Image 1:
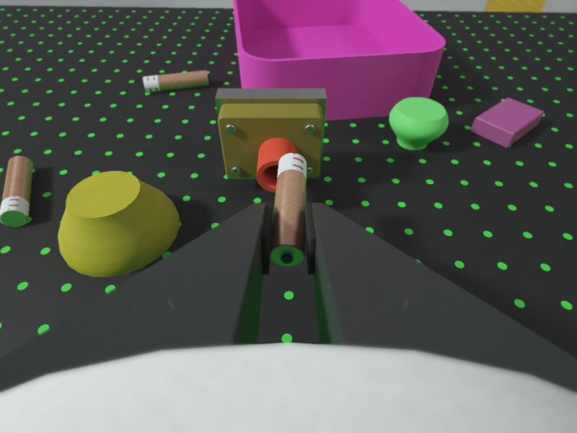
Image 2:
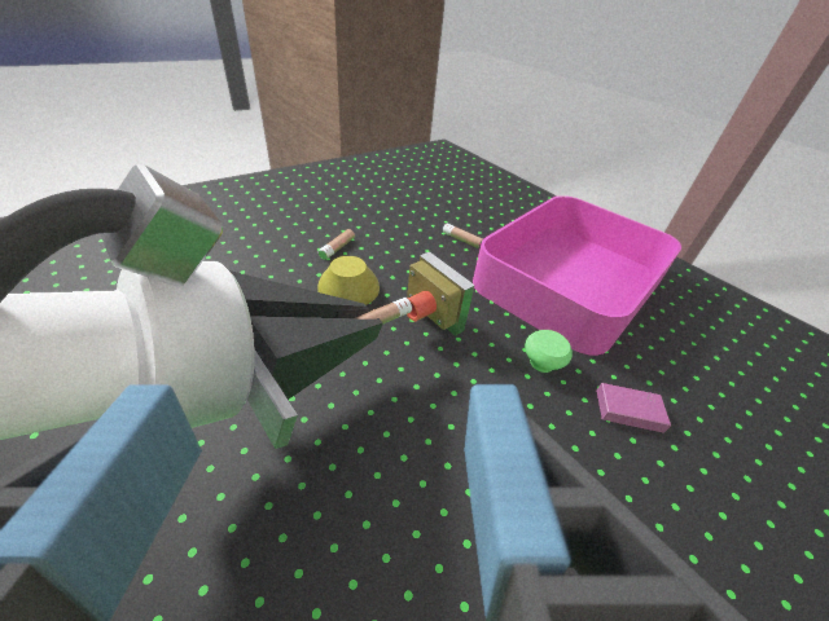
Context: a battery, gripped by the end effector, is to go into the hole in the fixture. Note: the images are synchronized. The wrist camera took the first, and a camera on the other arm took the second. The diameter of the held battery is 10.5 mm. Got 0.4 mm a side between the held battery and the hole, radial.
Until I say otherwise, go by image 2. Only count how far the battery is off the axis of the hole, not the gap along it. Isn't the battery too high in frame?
Yes

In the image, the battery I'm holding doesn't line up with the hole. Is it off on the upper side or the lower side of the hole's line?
upper

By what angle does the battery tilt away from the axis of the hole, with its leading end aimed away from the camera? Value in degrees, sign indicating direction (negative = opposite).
-2

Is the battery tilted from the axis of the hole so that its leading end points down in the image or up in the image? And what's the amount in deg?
down, 2 degrees

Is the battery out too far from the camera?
No

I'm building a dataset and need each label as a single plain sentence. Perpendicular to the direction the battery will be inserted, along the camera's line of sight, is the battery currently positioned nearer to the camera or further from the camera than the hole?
It is positioned nearer to the camera.

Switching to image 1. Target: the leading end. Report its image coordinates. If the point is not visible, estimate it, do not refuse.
(292, 163)

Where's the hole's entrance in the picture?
(276, 177)

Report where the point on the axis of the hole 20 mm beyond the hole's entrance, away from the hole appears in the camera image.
(275, 210)

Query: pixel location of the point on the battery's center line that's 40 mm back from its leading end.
(287, 246)

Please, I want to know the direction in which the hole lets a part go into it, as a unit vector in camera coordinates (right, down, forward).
[0.00, -0.72, 0.69]

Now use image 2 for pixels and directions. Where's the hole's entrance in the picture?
(411, 310)

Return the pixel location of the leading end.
(407, 304)

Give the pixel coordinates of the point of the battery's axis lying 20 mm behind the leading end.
(382, 315)

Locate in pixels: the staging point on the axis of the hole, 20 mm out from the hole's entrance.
(388, 321)

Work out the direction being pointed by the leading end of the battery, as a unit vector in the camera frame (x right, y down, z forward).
[0.80, -0.34, 0.49]

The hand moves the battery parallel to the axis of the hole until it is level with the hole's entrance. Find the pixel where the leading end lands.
(418, 299)

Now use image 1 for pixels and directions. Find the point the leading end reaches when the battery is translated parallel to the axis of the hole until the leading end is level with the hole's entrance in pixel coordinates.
(292, 148)

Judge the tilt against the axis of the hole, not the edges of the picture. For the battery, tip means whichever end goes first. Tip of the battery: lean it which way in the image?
Left

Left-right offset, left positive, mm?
-6.3 mm

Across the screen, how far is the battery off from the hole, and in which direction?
6.3 mm to the right
